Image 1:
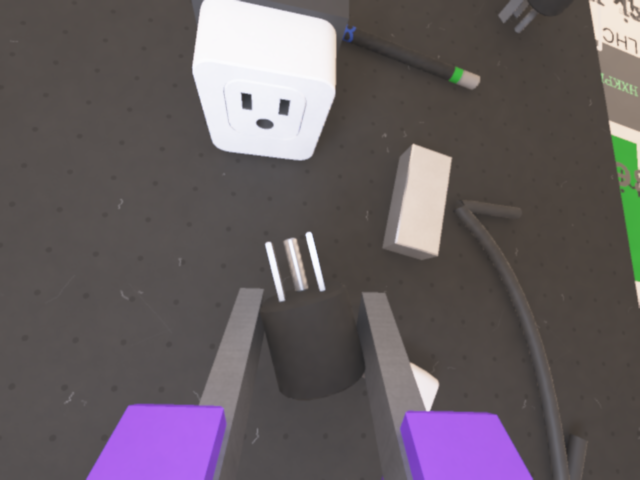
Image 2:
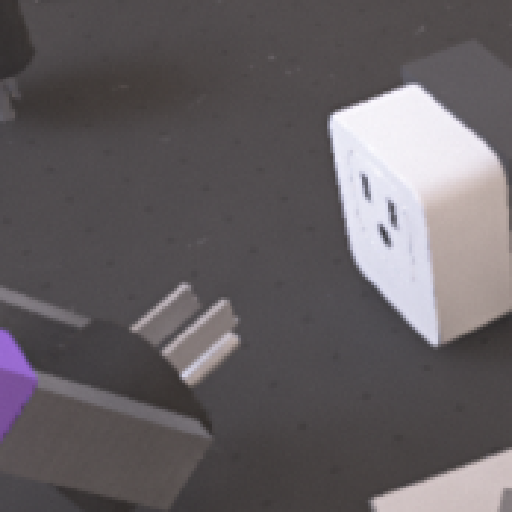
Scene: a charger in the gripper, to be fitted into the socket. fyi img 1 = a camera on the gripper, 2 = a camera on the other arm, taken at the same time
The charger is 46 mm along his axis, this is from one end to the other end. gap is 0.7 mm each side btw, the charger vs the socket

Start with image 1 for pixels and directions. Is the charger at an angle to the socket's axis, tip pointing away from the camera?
no

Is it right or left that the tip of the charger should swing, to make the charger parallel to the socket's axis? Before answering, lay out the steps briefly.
Tip at [289, 238]
30 mm back along its center line: [310, 325]
If it were straight, that would be at [284, 331]
The difference has a component of 27.3 px right
At about 3.08 px/mm, that's 27.3 / 3.08 = 8.9 mm
Its rear end leans asin(8.9 / 30) = 17° that way, so its tip points left
So: right

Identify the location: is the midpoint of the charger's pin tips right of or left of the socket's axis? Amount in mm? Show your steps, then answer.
Tip at [289, 238], socket at [265, 114]
Gap along the axis ≈ 45.4 mm
Pushed straight in, it lands at [295, 117]
Its miss has a component of 30.0 px right
Scale that way ≈ 2.78 px/mm
Offset = 30.0 / 2.78 = 10.8 mm
So: 10.8 mm right

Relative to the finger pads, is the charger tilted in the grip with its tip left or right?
left

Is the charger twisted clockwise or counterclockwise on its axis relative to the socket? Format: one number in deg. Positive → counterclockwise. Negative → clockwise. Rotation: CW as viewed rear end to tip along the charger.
9

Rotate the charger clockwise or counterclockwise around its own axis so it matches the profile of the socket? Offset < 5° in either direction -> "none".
clockwise

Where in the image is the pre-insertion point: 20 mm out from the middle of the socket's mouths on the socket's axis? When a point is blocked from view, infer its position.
[261, 165]

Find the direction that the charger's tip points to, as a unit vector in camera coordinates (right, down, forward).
[-0.24, -0.97, 0.01]

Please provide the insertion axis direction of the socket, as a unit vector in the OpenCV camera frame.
[0.03, -0.98, 0.20]

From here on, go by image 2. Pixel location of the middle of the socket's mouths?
[381, 217]

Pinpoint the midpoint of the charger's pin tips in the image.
[222, 318]

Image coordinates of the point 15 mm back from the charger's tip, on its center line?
[170, 365]

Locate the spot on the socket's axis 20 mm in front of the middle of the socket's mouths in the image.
[306, 249]

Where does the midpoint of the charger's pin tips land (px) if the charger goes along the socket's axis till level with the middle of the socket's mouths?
[404, 238]

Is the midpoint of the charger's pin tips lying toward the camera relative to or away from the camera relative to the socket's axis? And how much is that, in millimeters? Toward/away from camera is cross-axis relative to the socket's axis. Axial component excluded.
8.4 mm toward

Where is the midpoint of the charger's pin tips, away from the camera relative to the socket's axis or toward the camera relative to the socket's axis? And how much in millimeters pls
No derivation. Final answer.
8.4 mm toward

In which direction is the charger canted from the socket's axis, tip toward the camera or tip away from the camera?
away

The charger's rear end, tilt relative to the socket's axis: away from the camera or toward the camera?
toward
